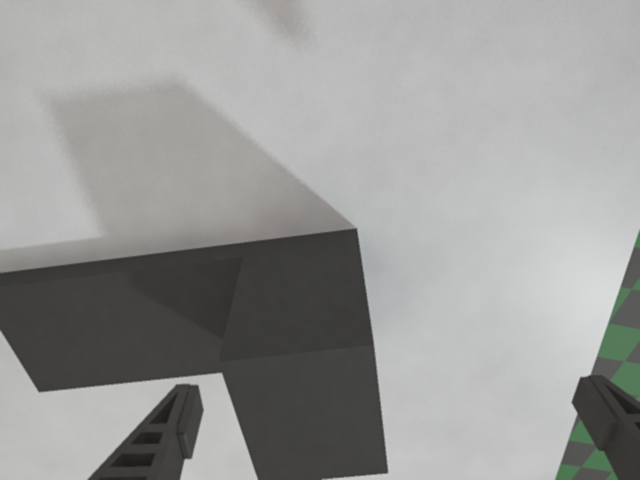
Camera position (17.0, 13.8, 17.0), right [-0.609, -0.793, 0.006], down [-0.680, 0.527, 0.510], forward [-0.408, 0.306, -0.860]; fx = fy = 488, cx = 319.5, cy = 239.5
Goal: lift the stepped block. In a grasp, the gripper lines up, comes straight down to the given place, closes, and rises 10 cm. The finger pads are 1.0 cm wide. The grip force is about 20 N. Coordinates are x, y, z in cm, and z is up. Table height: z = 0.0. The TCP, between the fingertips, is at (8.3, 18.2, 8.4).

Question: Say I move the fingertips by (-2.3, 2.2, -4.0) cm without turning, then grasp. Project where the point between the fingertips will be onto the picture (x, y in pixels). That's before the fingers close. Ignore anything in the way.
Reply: (358, 368)

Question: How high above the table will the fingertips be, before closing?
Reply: 4.4 cm

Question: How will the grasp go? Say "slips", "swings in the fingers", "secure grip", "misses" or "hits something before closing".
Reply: secure grip
